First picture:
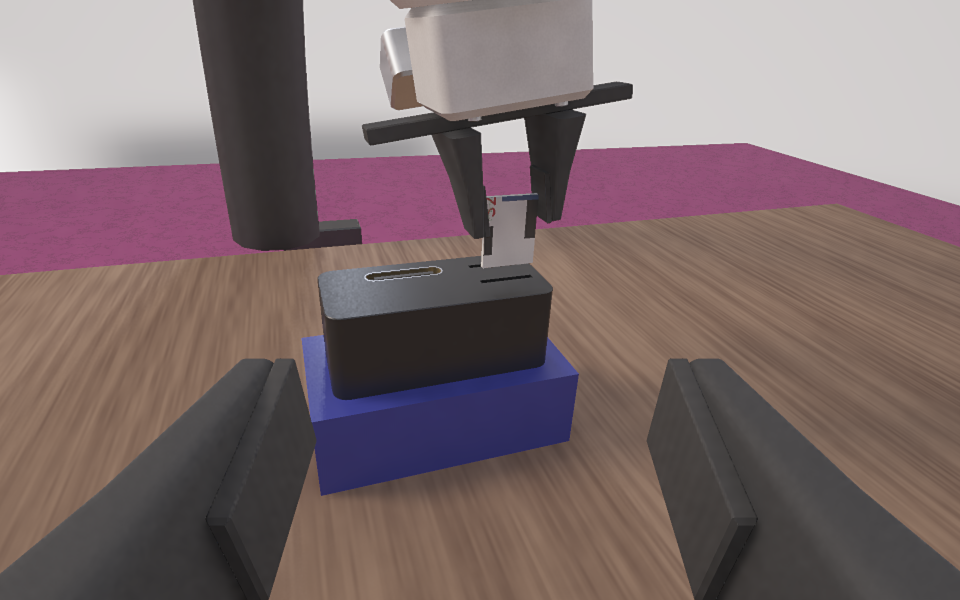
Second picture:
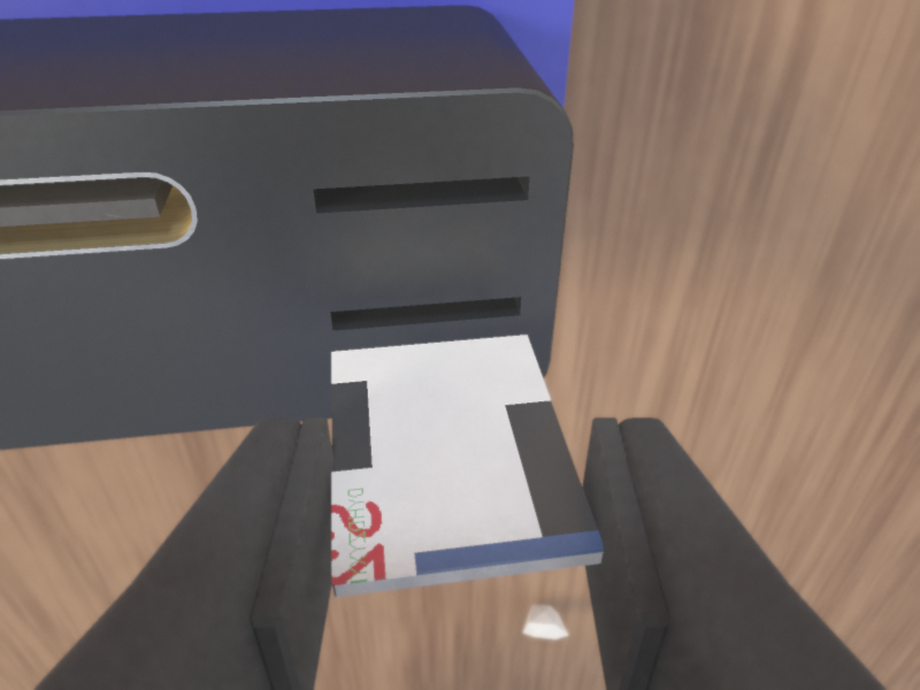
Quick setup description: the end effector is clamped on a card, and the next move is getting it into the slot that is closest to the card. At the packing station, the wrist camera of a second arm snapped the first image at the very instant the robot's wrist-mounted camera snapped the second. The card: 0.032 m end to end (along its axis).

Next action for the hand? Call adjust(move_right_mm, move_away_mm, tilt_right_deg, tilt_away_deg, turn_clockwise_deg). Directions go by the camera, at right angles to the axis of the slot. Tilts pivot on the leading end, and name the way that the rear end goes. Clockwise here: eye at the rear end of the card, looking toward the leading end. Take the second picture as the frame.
adjust(0.3, -0.2, 0, 0, 0)
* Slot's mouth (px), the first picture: (506, 278)
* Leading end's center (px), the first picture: (507, 264)
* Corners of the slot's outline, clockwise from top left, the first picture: (479, 280), (530, 274), (533, 277), (481, 283)
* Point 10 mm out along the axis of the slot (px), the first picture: (507, 258)
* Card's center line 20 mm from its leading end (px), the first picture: (510, 222)
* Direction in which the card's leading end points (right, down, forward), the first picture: [-0.04, 0.89, 0.46]
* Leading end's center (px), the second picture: (431, 348)
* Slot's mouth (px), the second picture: (427, 313)
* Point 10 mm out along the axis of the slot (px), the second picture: (436, 361)
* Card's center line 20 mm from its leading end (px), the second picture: (453, 471)
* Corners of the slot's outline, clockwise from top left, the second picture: (330, 311), (521, 296), (520, 315), (332, 330)
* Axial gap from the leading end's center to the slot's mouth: 7.1 mm
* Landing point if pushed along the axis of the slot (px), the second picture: (425, 315)
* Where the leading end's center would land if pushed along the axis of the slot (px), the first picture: (506, 279)
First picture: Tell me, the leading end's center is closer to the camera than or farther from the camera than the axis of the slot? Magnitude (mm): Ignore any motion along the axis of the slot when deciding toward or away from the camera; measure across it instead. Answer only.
0.4 mm closer
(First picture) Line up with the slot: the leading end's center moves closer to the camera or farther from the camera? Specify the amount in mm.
0.4 mm farther
